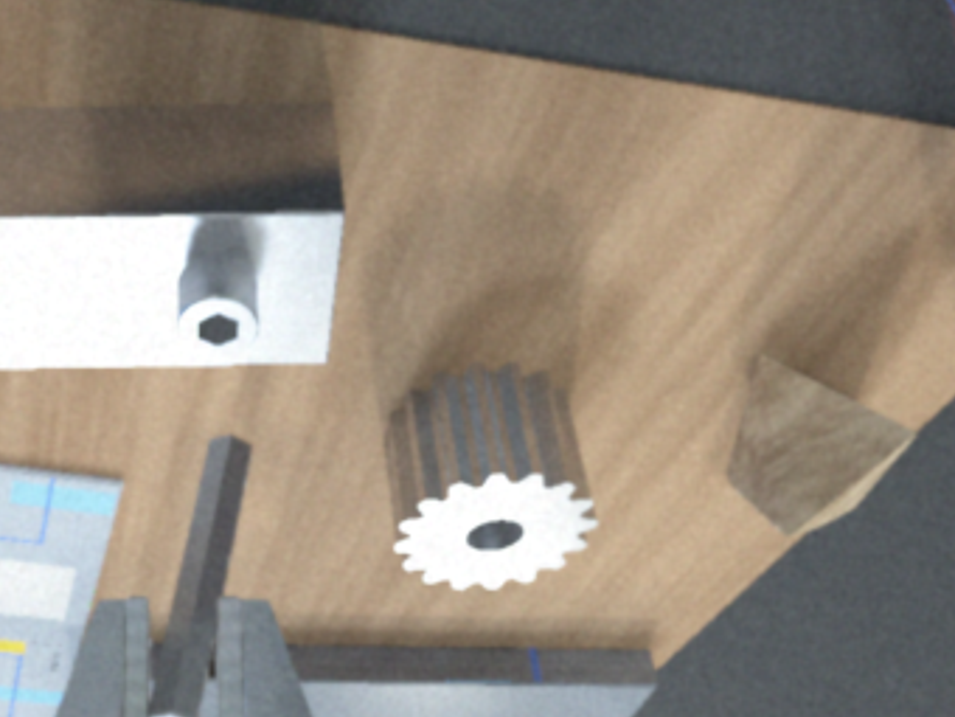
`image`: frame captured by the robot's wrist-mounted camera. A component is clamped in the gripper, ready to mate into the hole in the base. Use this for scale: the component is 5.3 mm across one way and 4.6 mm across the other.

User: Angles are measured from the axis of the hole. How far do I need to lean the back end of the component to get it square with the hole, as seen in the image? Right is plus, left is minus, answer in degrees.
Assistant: 10.8°

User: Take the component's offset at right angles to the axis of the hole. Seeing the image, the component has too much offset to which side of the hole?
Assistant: The right

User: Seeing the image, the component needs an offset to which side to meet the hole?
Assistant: The left

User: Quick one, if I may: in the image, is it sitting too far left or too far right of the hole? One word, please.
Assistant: right
